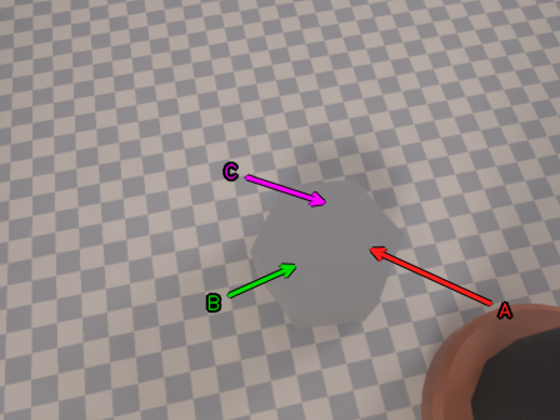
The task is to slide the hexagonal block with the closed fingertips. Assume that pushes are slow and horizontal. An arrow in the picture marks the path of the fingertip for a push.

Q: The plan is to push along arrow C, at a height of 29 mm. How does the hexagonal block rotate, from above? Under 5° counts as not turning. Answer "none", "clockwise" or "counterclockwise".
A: clockwise
